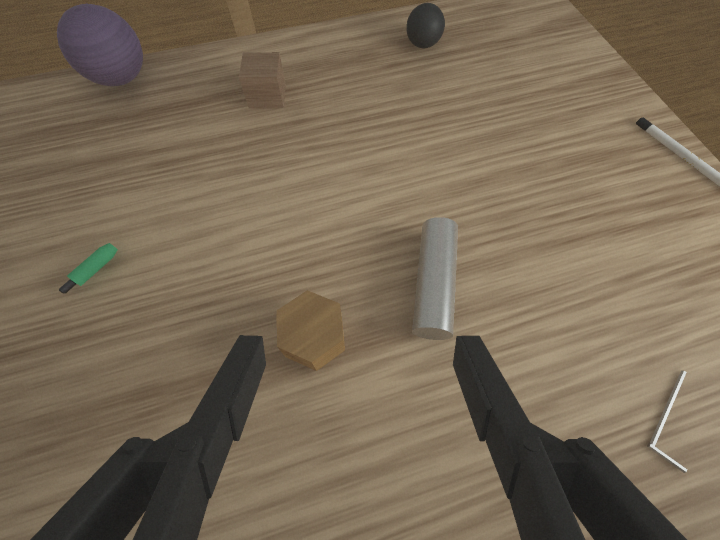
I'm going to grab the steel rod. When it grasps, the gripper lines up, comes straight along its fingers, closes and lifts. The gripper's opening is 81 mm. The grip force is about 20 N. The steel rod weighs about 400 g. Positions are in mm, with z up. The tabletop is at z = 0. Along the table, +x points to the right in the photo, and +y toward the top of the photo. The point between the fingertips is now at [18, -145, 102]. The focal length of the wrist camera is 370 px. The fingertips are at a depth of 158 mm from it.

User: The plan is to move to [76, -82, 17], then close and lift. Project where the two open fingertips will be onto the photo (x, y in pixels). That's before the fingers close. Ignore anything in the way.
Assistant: [384, 290] and [499, 290]

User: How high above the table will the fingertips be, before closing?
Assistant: 17 mm

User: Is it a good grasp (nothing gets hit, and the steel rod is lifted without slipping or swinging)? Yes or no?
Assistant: Yes

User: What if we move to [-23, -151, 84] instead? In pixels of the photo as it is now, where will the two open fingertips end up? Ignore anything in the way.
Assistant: [185, 371] and [359, 371]

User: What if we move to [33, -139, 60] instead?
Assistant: [311, 358] and [462, 358]
